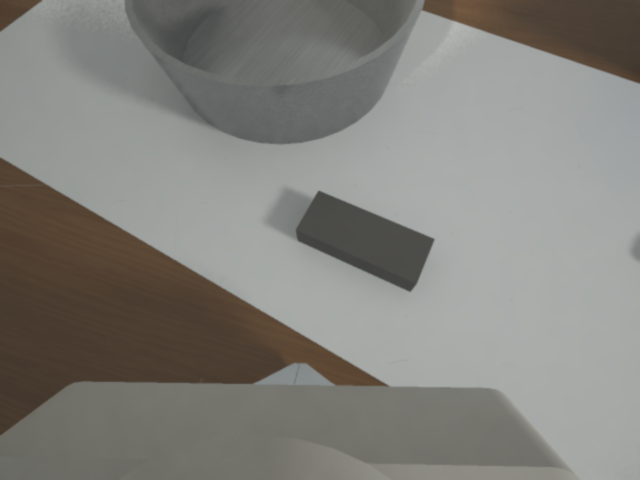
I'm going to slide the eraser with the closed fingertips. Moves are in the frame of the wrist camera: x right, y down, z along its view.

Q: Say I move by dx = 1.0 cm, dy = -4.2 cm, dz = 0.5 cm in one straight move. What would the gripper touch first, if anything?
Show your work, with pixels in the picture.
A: Path of the gripper's tip: [300, 369] to [327, 261]
Height above the table: 0.5 cm to 1.8 cm
Nothing is in the way.
Answer: Nothing

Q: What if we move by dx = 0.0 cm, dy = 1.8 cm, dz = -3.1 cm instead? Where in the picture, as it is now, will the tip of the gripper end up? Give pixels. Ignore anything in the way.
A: [294, 465]
